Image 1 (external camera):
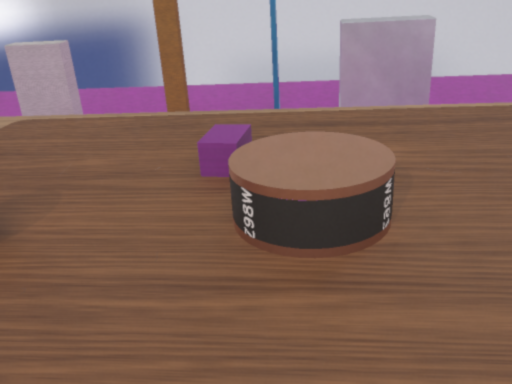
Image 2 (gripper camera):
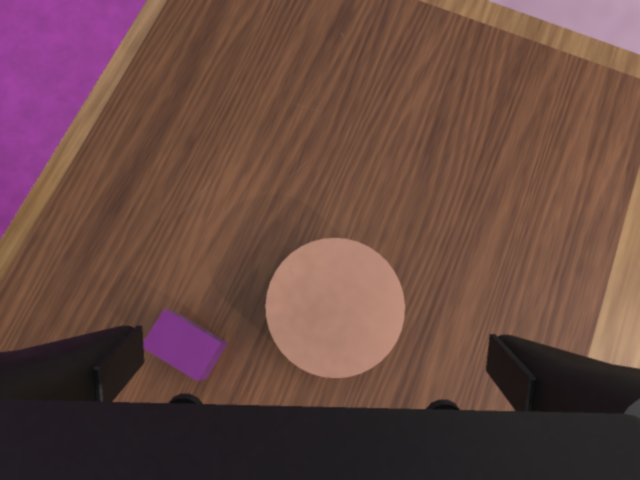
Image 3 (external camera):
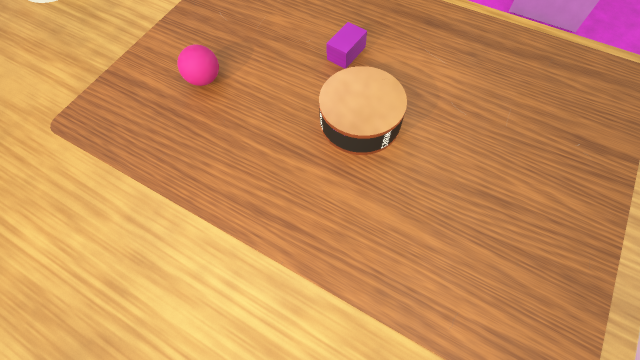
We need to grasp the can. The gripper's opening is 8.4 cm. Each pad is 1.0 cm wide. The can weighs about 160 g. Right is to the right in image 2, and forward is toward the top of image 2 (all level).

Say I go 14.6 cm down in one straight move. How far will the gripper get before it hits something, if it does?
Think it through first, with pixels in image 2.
Path of the gripper's tip: [315, 348] to [315, 349]
Height above the table: 19.9 cm to 5.4 cm
Nothing is in the way.
Answer: All the way
